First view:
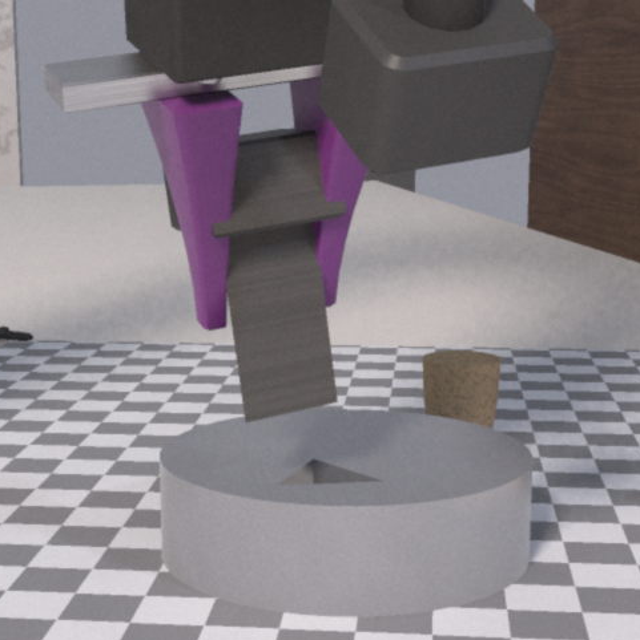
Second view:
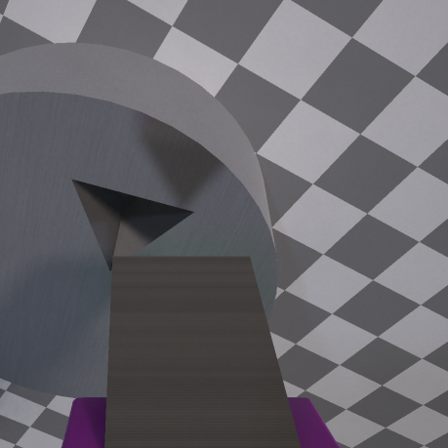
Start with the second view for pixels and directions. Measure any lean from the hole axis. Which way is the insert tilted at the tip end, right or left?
Left
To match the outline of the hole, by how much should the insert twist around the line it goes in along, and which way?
Clockwise, 13°.
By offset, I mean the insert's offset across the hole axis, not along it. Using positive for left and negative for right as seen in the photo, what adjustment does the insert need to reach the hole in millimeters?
+12 mm
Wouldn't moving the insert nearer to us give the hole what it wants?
No
